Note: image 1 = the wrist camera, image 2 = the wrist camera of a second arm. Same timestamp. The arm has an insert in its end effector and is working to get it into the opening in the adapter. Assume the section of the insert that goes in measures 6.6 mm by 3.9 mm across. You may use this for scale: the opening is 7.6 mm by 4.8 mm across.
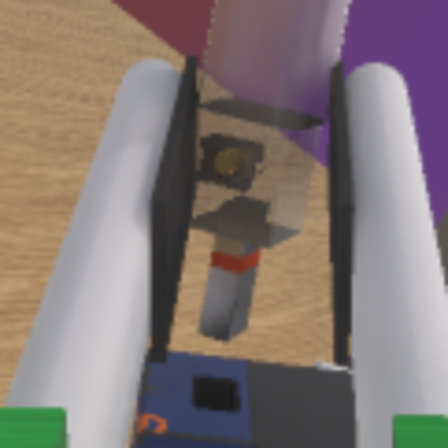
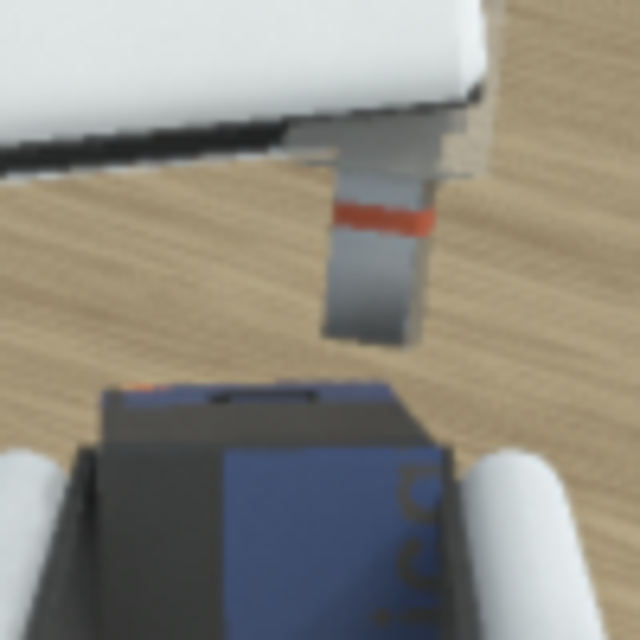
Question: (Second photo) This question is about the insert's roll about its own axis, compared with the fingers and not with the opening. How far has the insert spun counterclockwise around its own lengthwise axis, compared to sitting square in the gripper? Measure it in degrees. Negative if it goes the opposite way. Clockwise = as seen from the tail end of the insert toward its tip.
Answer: -18.8
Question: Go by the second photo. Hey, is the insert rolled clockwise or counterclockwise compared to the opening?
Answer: Clockwise
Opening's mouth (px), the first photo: (215, 393)
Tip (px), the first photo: (222, 332)
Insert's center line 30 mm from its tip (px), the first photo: (268, 83)
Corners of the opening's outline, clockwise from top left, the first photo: (194, 375), (235, 380), (237, 411), (194, 406)
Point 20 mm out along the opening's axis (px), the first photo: (241, 226)
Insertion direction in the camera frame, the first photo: [-0.15, 0.97, 0.16]
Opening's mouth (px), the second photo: (261, 395)
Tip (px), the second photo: (371, 342)
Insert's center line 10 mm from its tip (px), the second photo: (384, 205)
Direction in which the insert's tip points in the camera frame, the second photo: [-0.09, 0.99, 0.10]
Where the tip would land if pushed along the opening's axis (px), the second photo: (371, 393)
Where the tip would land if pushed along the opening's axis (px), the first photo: (217, 362)
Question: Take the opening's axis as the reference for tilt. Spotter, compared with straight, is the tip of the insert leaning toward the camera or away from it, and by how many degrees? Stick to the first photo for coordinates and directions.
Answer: Toward the camera, 6.2°
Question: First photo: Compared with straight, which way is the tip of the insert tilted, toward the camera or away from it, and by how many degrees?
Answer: Toward the camera, 6.2°
